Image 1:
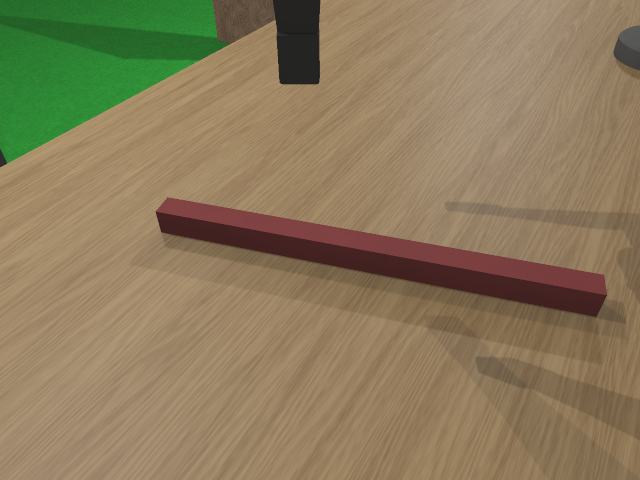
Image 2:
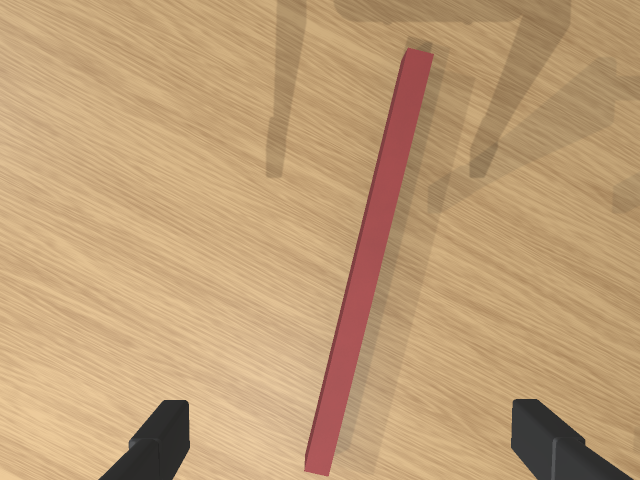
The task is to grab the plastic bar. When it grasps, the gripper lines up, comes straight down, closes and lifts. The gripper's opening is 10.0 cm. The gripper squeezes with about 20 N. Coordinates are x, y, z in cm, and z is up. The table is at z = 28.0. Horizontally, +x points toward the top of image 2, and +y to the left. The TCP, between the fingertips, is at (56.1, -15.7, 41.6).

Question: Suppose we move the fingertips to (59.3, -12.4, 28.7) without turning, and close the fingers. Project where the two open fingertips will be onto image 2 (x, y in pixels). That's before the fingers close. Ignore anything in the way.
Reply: (205, 266) and (359, 266)

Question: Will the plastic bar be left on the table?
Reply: Yes
